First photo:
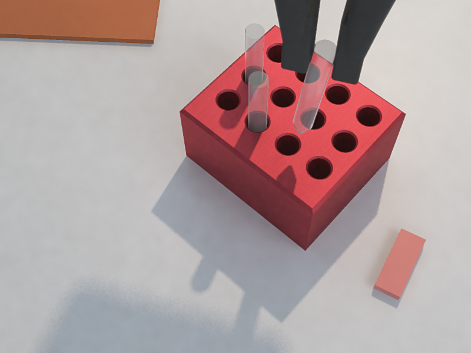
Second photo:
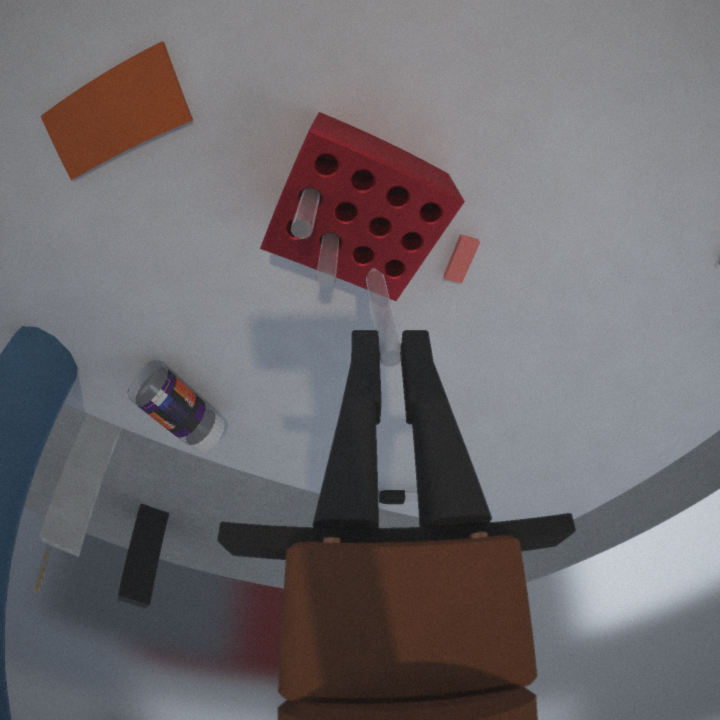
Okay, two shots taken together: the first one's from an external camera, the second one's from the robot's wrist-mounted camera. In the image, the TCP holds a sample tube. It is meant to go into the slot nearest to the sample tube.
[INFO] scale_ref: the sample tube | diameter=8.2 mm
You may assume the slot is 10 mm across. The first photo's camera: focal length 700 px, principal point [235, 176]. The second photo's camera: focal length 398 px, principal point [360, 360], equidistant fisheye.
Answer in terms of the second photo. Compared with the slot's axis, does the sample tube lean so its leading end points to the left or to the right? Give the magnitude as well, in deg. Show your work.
Leading end at [373, 269]
50 mm back along its center line: [389, 345]
If it were straight, that would be at [376, 344]
The difference has a component of 12.3 px to the right
At about 2.77 px/mm, that's 12.3 / 2.77 = 4.4 mm
Its tail end leans asin(4.4 / 50) = 5° that way, so its leading end points to the left
Answer: 5° left
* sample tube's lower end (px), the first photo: [300, 131]
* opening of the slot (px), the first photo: [287, 144]
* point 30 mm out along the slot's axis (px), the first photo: [291, 105]
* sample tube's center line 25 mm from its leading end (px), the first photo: [310, 99]
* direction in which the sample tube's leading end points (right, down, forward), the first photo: [-0.07, 0.43, 0.90]
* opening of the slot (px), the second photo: [363, 256]
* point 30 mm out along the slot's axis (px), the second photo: [363, 292]
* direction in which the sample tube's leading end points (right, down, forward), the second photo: [-0.09, -0.71, 0.69]
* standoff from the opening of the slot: 12.3 mm
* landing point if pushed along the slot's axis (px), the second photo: [372, 256]
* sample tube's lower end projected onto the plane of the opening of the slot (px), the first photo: [298, 146]
